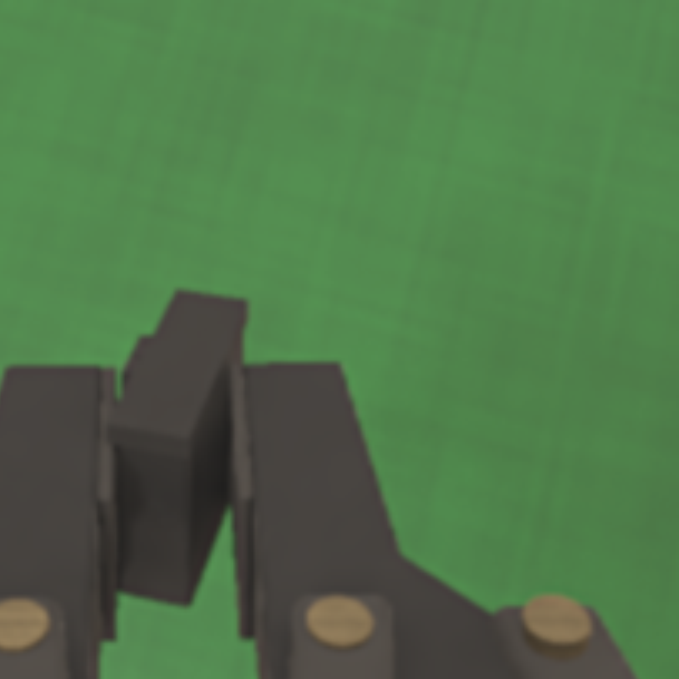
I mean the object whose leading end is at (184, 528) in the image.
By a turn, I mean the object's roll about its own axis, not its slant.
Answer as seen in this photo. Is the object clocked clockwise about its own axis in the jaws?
yes
